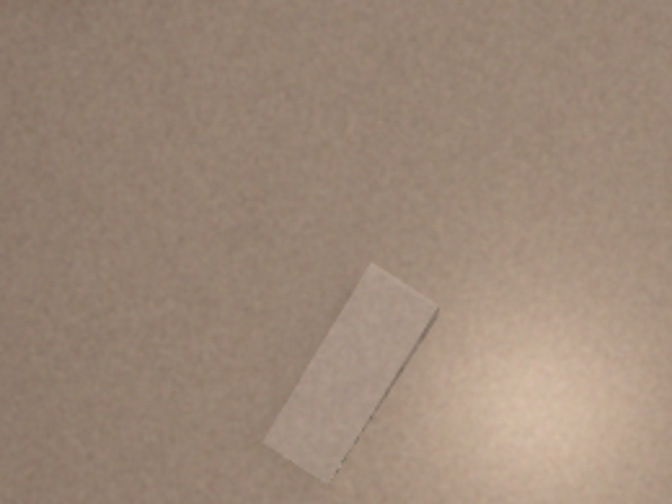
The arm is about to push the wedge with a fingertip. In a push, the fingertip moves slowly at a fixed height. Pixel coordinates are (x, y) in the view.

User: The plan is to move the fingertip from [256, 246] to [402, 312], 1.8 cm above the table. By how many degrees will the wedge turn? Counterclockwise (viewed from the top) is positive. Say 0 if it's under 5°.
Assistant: -30
